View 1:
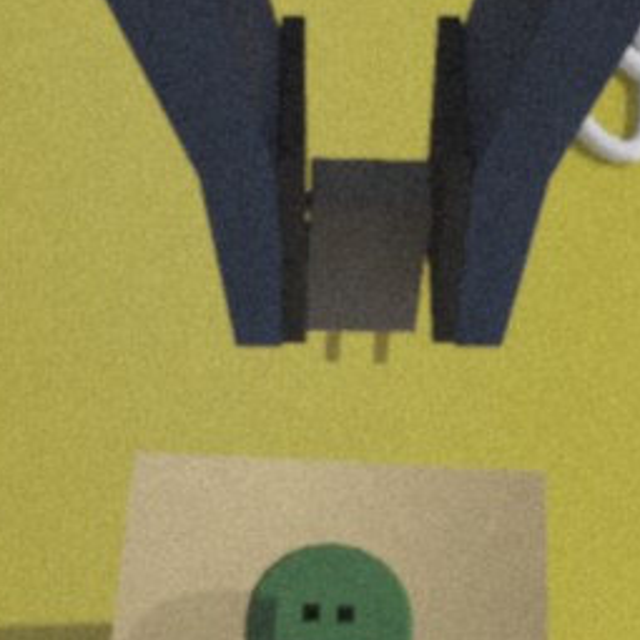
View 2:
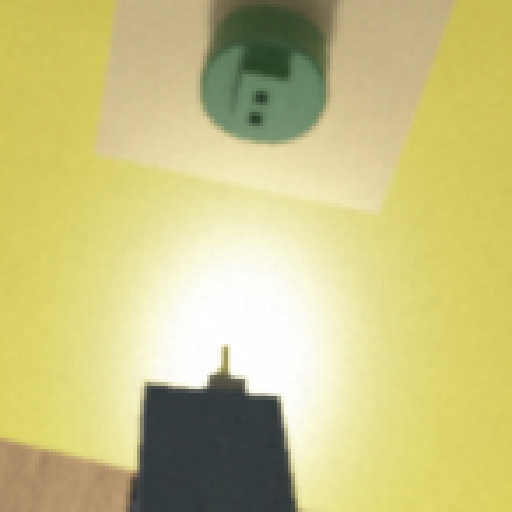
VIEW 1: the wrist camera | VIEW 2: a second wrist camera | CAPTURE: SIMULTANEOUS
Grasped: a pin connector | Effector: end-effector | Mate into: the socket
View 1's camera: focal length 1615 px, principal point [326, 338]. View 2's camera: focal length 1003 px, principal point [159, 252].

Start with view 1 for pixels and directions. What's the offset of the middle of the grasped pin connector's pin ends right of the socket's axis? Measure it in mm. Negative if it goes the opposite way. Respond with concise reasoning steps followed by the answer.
Tip at [355, 357], socket at [327, 612]
Gap along the axis ≈ 75.9 mm
Pushed straight in, it lands at [347, 615]
Its miss has a component of 20.2 px right
Scale that way ≈ 6.81 px/mm
Offset = 20.2 / 6.81 = 3.0 mm
Final answer: +3.0
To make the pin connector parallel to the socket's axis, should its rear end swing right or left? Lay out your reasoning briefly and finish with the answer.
Tip at [355, 357]
20 mm back along its center line: [366, 237]
If it were straight, that would be at [359, 253]
The difference has a component of 7.0 px right
At about 10.42 px/mm, that's 7.0 / 10.42 = 0.7 mm
Its rear end leans asin(0.7 / 20) = 2° that way, so its tip points left
Final answer: Left
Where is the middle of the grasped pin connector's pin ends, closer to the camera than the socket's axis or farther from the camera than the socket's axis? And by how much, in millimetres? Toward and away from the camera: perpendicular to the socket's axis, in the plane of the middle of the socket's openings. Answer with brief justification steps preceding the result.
View 1: tip at [355, 357], socket at [327, 612]
View 2: tip at [222, 358], socket at [258, 108]
Let g be the gap along the axis, d the offset away from view 1's camera, and s the offset to the right in view 1
s ≈ 3.0 mm
In view 1 it looks 26.8 mm out along the axis: 0.36 g + 0.93 d - 0.02 s = 26.8
In view 2 it looks 38.0 mm out along the axis: 0.47 g + 0.06 d + 0.88 s = 38.0
Solving: g = 75.3 mm, d = -0.3 mm
Final answer: Closer, 0.3 mm
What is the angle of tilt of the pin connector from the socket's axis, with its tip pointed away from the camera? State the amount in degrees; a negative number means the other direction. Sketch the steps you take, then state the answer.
If it were straight, the pin connector would be seen about 30° from end-on
It's seen about 35° from end-on
Its rear end leans 35 - 30 = 5° farther from the camera, so its tip points closer to the camera
Final answer: -5
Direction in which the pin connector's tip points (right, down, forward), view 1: [-0.04, 0.59, 0.81]
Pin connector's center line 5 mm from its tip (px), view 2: [222, 382]
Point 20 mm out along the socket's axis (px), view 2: [252, 156]
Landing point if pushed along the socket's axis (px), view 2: [254, 120]
